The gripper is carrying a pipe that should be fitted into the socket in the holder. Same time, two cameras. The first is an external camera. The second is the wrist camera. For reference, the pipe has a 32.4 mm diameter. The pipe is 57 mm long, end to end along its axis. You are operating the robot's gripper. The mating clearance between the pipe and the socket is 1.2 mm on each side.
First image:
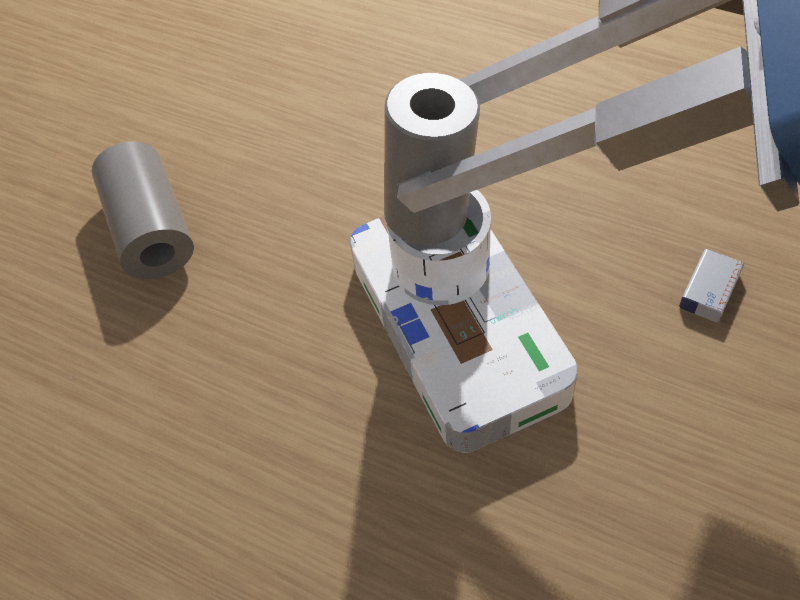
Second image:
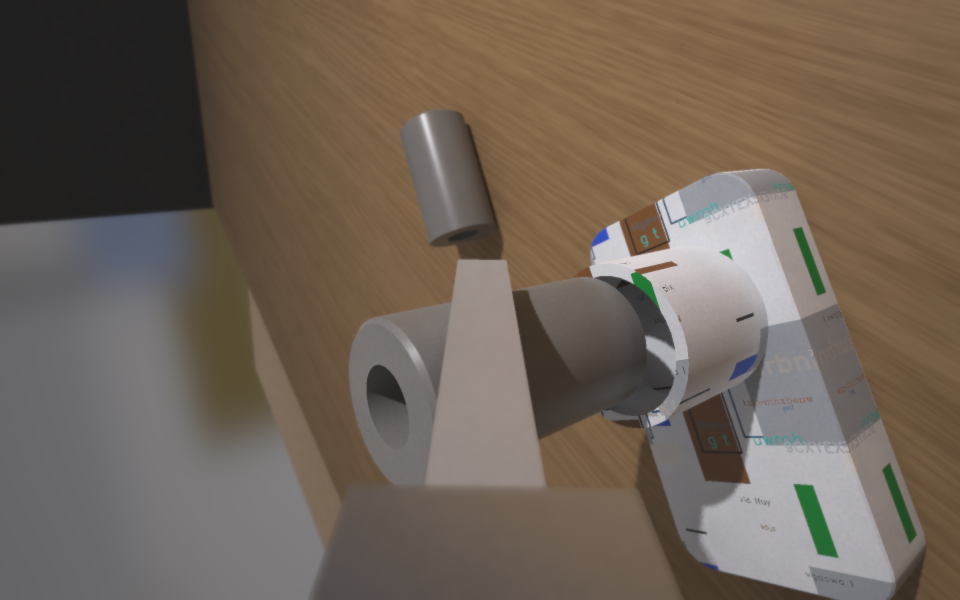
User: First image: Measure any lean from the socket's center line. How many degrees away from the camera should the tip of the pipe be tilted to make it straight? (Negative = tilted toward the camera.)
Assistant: 2.5°
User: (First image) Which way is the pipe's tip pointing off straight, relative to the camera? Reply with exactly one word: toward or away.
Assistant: toward
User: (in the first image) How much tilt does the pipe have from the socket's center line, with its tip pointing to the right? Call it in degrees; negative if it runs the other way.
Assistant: -5.0
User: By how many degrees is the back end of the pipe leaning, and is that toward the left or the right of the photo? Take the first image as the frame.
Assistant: 5.0°, toward the right.
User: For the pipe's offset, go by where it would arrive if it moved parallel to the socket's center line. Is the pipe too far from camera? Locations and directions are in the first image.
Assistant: Yes
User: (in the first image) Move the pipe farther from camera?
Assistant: No
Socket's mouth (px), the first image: (438, 217)
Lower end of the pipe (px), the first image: (425, 211)
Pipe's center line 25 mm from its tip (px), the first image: (428, 167)
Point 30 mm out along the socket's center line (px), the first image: (435, 167)
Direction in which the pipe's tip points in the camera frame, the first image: [-0.02, 0.57, 0.82]
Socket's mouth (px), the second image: (613, 346)
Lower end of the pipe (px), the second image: (589, 341)
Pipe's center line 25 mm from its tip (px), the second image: (515, 365)
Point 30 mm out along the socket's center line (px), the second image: (516, 379)
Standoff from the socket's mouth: 3.2 mm
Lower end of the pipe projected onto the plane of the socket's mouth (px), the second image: (598, 338)
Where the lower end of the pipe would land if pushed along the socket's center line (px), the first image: (425, 216)
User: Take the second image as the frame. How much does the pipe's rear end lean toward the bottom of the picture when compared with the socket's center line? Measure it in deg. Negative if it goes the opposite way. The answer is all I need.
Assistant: 0.0
